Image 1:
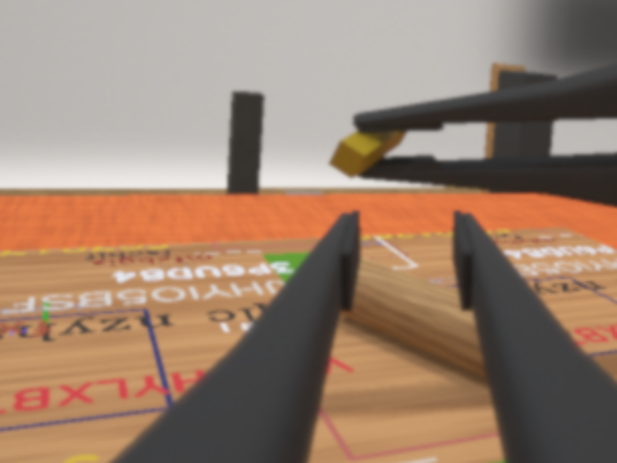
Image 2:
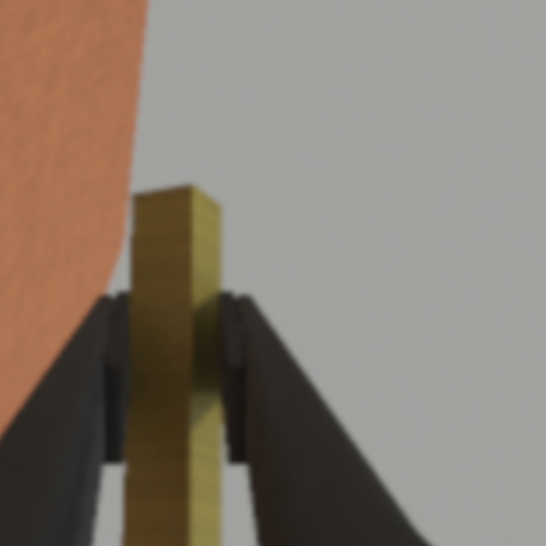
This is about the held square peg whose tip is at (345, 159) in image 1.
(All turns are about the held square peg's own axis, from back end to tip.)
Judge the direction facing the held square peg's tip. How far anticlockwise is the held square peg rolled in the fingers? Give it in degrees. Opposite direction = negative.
-26
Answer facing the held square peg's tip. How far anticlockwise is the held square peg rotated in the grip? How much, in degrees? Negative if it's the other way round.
-26
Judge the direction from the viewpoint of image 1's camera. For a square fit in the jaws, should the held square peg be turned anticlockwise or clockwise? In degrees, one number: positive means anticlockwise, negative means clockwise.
26
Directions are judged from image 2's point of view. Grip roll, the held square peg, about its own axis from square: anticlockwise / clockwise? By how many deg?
Anticlockwise, 26°
